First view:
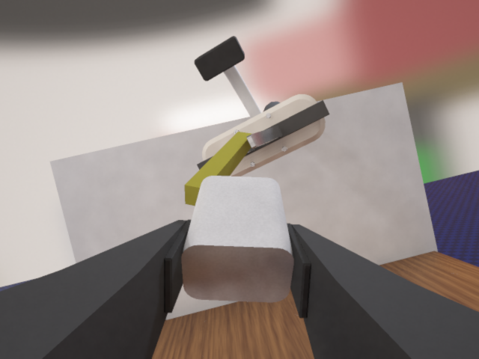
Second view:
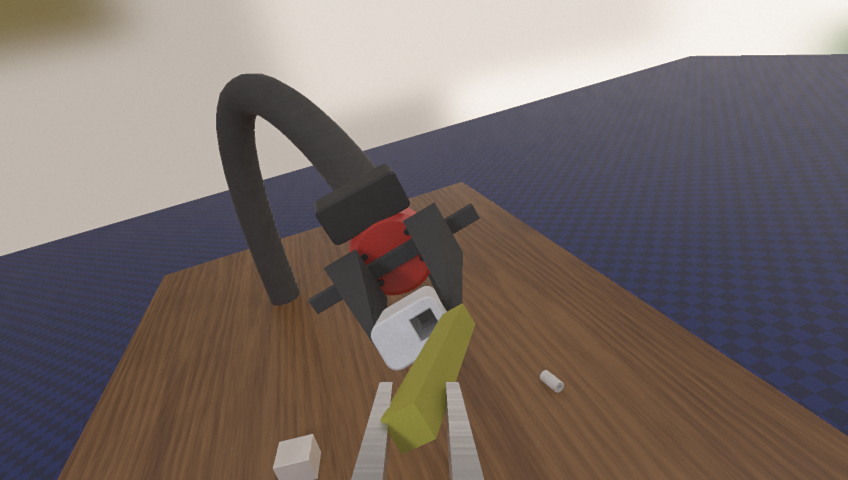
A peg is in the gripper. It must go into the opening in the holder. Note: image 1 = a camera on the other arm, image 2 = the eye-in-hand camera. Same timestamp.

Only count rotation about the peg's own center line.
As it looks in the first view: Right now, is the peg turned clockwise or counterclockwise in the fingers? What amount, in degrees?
clockwise, 32.5 degrees
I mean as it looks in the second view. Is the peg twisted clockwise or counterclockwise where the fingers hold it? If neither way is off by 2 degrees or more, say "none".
counterclockwise
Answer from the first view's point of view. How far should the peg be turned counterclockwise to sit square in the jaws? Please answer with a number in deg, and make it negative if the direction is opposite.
32.5
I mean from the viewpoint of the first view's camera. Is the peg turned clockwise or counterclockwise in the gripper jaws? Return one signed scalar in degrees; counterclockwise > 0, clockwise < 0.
-32.5
